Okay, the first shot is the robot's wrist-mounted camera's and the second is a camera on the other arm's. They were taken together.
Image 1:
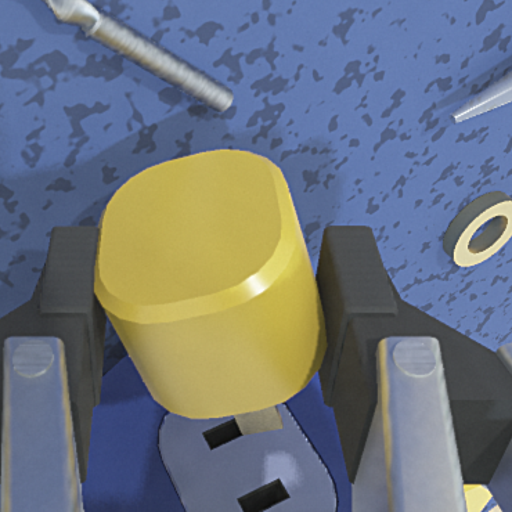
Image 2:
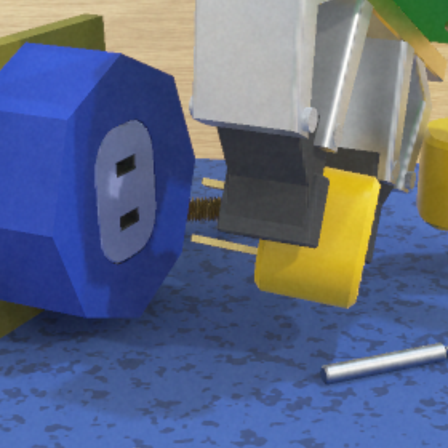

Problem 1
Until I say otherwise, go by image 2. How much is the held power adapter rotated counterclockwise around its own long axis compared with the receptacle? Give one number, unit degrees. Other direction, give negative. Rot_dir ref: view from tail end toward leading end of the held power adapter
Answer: -25

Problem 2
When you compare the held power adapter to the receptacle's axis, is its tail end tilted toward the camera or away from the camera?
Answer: away

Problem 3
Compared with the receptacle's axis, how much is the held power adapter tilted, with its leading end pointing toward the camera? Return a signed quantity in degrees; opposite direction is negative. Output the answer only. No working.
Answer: 18

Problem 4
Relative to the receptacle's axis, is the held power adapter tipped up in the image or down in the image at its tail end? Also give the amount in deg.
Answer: down, 2°

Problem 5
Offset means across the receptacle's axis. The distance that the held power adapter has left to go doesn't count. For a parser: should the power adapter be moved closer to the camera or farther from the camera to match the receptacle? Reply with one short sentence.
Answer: It should be moved farther from the camera.

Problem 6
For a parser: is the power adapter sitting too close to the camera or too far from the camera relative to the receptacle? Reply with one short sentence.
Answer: It is too close to the camera.

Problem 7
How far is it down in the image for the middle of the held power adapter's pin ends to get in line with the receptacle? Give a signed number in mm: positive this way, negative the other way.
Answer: -1
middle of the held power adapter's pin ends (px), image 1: [258, 391]
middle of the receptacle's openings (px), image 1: [244, 463]
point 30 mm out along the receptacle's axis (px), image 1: [256, 358]
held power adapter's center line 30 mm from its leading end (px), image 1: [206, 265]
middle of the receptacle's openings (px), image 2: [127, 192]
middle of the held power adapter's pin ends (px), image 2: [197, 210]
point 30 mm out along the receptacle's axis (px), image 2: [243, 211]
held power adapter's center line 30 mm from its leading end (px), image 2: [327, 237]
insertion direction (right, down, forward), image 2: [-0.92, -0.21, 0.34]
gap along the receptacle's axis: 19 mm
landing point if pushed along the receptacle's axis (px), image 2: [124, 198]
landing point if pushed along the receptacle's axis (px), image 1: [250, 456]

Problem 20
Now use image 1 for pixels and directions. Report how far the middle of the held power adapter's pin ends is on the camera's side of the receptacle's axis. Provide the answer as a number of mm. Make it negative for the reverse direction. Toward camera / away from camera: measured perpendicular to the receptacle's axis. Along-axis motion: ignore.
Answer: -2
